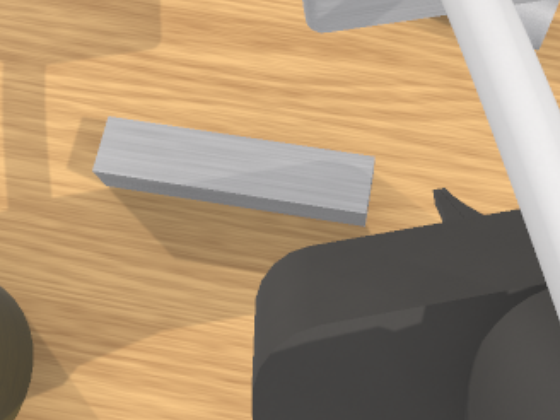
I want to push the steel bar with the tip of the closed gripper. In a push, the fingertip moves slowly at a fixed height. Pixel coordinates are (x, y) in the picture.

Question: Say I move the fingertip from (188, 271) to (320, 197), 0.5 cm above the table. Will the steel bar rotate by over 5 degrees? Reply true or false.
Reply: true
